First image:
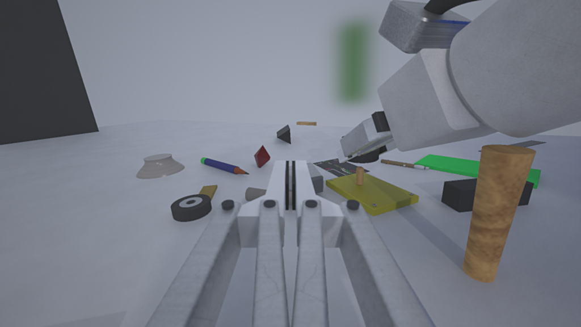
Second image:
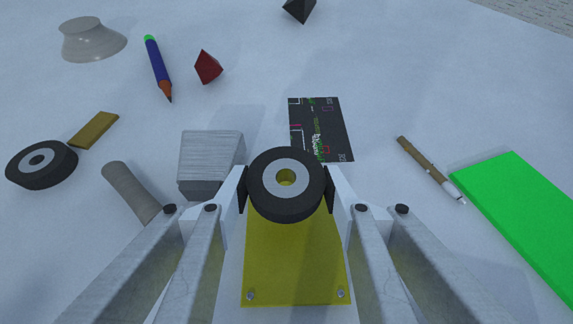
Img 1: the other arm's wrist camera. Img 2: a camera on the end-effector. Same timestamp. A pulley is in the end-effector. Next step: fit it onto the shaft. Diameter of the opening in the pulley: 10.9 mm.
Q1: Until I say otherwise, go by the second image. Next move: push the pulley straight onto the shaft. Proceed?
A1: Yes. It's lined up and straight, so push it straight on.
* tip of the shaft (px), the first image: [360, 166]
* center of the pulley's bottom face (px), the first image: [360, 158]
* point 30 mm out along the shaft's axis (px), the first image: [361, 143]
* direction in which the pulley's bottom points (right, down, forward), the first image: [0.06, 0.95, 0.30]
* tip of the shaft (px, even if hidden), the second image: [285, 197]
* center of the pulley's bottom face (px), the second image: [285, 189]
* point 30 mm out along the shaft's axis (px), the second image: [285, 170]
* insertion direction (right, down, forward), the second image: [0.00, 0.56, 0.83]
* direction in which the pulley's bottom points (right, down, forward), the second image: [0.00, 0.56, 0.83]
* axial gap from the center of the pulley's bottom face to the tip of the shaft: 11.0 mm
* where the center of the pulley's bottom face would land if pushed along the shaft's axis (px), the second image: [285, 197]
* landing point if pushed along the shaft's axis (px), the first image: [360, 166]
